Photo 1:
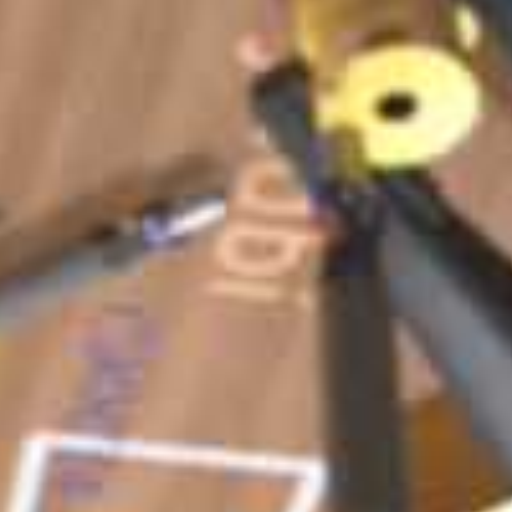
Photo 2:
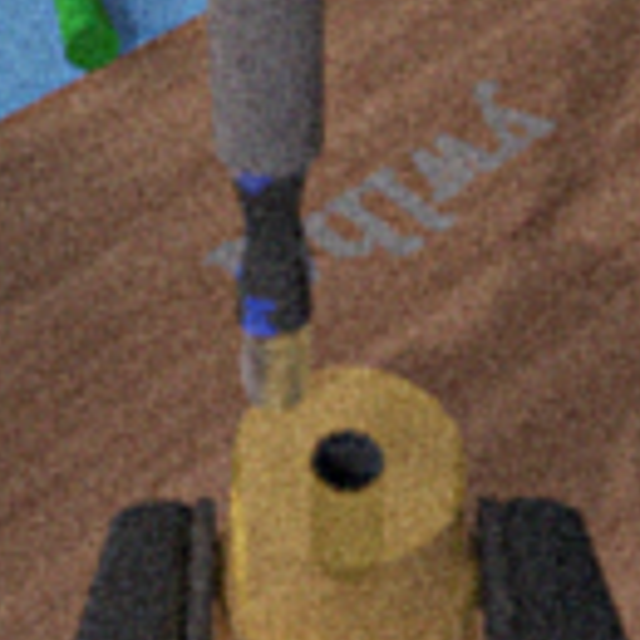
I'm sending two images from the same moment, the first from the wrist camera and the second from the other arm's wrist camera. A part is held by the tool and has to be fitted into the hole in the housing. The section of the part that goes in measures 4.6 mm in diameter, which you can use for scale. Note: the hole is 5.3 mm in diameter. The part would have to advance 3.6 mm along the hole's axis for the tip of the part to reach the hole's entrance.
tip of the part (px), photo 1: (343, 136)
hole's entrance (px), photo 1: (397, 107)
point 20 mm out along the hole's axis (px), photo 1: (418, 255)
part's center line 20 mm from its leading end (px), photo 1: (353, 287)
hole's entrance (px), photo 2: (348, 460)
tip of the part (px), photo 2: (277, 387)
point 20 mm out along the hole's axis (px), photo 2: (350, 252)
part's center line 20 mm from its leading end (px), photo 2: (270, 168)
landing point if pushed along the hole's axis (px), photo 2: (278, 422)
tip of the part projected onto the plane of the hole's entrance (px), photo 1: (340, 111)
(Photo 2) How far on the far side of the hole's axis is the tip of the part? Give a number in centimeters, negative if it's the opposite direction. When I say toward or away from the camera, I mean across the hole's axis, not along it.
0.32
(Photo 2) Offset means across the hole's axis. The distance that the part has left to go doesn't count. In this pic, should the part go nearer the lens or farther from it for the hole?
Nearer
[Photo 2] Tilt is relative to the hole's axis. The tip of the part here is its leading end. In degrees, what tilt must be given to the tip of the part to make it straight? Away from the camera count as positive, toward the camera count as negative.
+2.0°
